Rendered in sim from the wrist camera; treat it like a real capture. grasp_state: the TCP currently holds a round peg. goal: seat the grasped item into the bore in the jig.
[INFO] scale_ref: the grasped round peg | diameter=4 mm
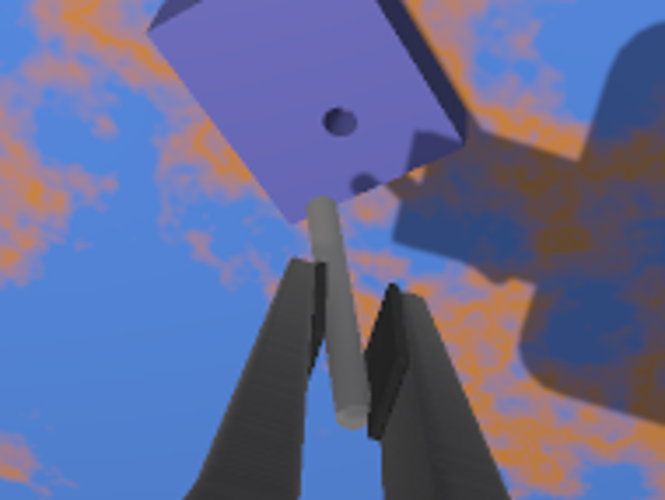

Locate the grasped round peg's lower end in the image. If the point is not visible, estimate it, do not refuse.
[321, 205]

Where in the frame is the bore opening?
[340, 123]

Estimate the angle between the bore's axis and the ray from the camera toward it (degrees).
31

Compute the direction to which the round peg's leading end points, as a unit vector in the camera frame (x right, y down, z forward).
[-0.12, -0.68, 0.72]

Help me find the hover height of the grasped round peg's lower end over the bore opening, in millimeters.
14.0

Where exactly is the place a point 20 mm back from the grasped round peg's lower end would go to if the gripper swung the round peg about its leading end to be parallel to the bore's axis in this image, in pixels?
[298, 306]

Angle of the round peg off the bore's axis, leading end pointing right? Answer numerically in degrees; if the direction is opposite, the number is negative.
-14

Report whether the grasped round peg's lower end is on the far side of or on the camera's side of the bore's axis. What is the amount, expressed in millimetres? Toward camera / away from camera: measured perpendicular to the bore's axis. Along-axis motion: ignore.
4.1 mm to the far side

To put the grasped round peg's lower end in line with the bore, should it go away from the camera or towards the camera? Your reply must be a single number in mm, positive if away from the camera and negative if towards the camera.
-4.1

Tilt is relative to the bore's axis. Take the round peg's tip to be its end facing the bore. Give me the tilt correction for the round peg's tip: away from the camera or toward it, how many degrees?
Away from the camera, 3°

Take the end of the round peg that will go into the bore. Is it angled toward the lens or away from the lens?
Toward the lens
